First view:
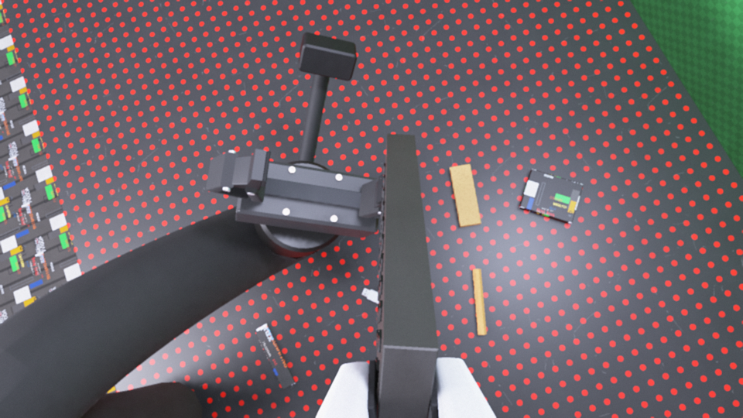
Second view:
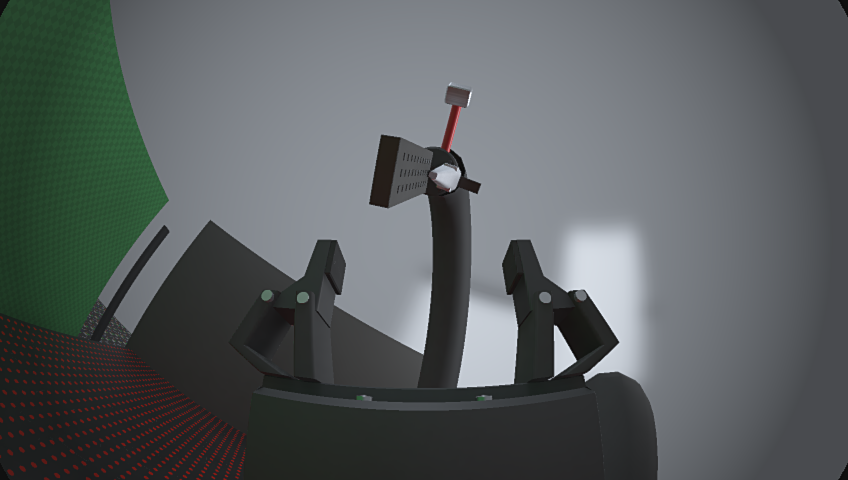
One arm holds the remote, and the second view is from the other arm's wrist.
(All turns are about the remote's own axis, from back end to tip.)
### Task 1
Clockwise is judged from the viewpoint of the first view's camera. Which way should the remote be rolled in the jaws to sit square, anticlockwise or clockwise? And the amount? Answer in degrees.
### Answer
9 deg anticlockwise
